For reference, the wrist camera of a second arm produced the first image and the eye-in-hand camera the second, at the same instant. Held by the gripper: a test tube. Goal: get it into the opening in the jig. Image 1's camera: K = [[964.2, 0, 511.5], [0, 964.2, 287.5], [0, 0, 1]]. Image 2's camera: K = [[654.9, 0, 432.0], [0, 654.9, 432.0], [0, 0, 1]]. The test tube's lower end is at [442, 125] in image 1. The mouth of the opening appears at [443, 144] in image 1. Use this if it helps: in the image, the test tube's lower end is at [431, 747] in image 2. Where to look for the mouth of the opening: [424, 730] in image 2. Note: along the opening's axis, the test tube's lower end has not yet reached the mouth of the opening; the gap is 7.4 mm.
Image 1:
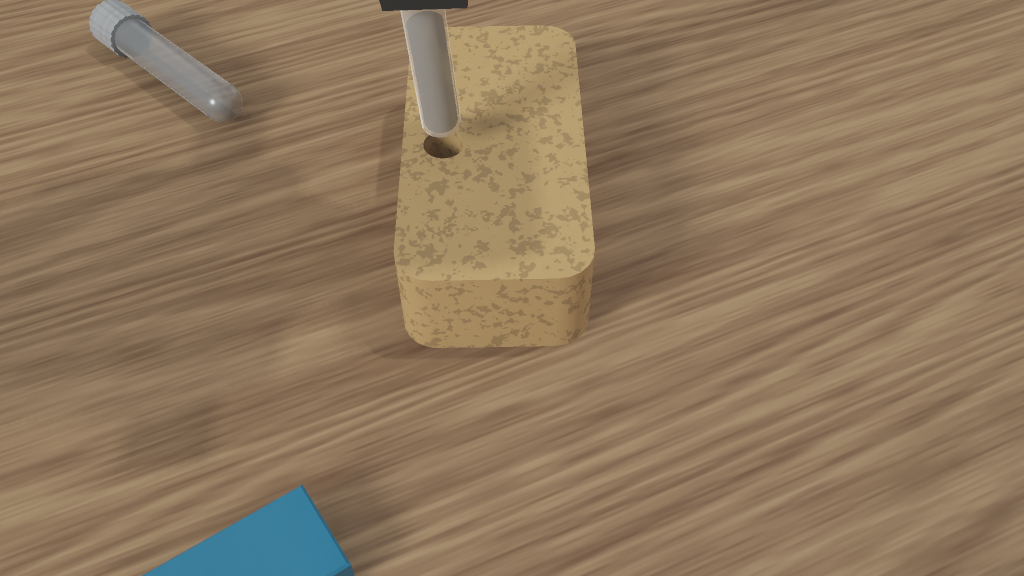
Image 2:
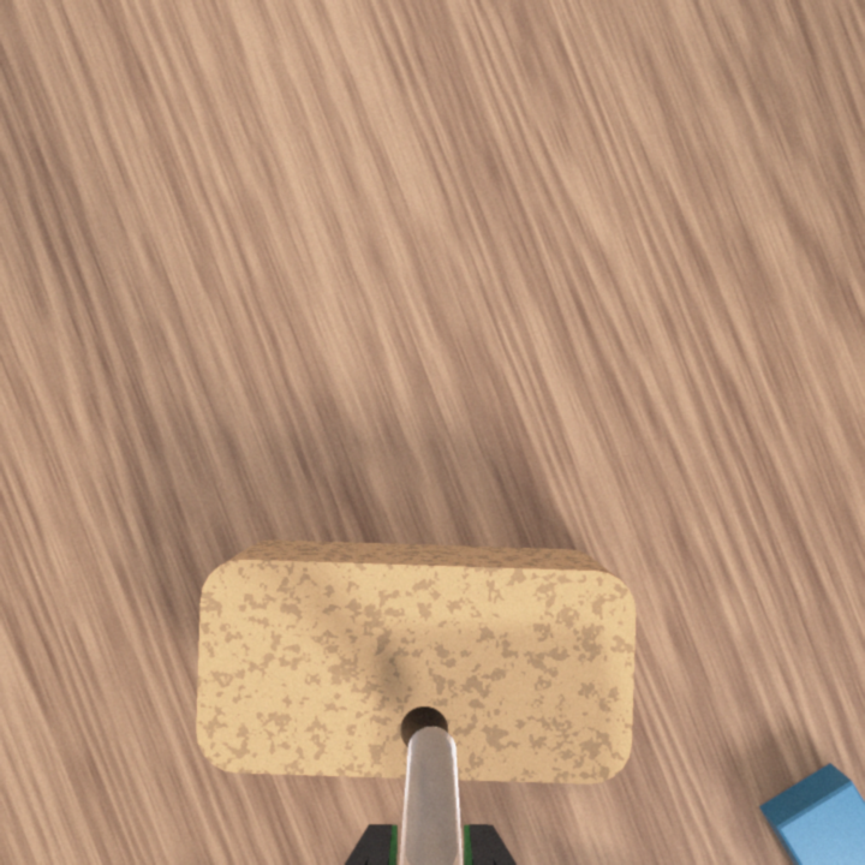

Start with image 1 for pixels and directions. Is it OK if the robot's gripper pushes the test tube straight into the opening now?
Not yet. Tilt the test tube's tail end 4° right, pivoting on its leading end. Shift the test tube 1.6 mm farther from the camera. Then guide it straight in.
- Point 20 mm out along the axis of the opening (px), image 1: [438, 79]
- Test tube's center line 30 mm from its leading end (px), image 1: [424, 19]
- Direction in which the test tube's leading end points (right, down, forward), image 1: [0.07, 0.63, 0.77]
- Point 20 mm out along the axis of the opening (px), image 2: [423, 780]
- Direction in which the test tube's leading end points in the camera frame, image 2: [0.00, -0.07, 1.00]
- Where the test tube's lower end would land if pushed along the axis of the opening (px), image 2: [431, 730]
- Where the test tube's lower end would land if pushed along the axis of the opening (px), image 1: [443, 148]
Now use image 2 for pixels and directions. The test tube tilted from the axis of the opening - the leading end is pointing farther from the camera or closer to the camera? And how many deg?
Closer, 4°
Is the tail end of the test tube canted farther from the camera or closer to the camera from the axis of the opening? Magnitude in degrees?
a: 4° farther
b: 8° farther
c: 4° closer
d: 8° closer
a
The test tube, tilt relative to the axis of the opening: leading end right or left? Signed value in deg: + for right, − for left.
0
